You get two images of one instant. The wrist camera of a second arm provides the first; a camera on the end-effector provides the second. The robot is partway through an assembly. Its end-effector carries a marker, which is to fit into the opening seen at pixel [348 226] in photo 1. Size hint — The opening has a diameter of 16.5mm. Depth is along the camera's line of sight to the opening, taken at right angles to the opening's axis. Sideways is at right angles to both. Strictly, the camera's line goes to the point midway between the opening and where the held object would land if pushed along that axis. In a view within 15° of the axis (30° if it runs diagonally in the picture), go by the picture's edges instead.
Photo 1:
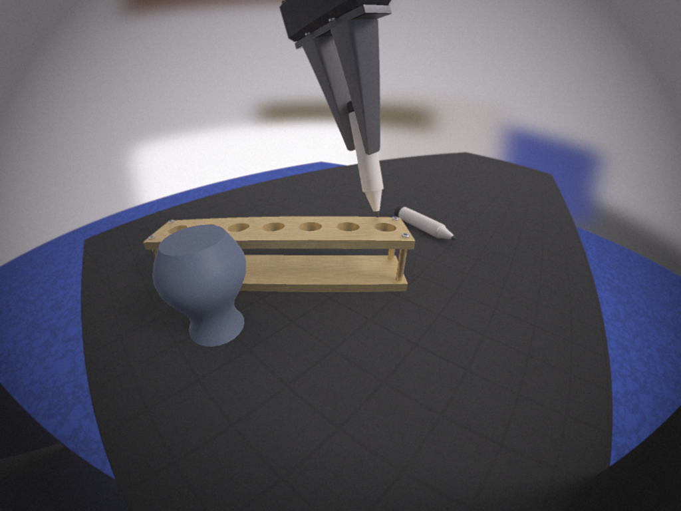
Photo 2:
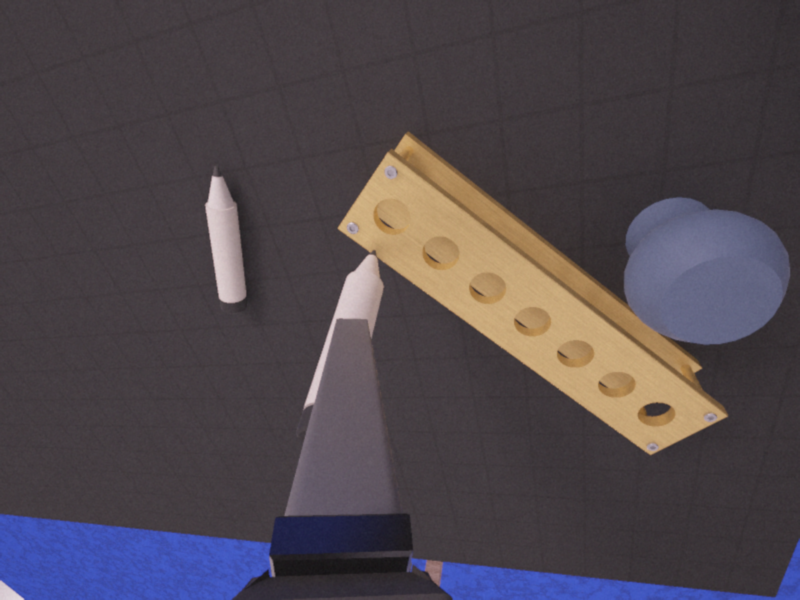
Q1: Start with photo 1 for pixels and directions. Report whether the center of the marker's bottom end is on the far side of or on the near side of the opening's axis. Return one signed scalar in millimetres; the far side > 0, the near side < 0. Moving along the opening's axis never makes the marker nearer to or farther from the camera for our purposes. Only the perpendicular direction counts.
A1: 22
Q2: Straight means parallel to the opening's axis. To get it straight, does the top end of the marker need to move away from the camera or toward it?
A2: Toward
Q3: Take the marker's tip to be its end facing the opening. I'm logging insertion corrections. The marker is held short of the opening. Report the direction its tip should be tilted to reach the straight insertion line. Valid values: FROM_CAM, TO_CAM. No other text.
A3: FROM_CAM
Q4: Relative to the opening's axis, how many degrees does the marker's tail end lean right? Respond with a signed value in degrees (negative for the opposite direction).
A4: -12
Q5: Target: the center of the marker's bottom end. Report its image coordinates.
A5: [377, 217]
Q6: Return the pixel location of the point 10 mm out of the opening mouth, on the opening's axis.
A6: [348, 213]
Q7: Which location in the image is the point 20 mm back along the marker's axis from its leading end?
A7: [373, 192]
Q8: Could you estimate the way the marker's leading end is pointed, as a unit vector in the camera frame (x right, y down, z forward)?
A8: [0.18, 0.93, 0.33]
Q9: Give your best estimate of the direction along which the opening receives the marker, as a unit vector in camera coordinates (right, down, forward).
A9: [-0.02, 0.87, 0.49]
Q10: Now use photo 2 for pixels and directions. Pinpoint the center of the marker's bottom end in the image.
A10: [374, 250]
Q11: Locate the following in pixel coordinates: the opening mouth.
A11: [440, 253]
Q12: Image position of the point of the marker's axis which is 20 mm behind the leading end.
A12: [365, 281]
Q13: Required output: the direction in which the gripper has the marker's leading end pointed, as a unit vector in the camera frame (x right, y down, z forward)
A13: [0.14, -0.73, 0.67]
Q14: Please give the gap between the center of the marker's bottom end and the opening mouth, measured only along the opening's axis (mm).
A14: 0
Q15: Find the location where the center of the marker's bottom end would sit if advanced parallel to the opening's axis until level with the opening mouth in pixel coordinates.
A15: [374, 250]
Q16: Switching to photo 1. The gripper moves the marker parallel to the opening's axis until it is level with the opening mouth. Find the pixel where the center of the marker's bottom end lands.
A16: [377, 217]
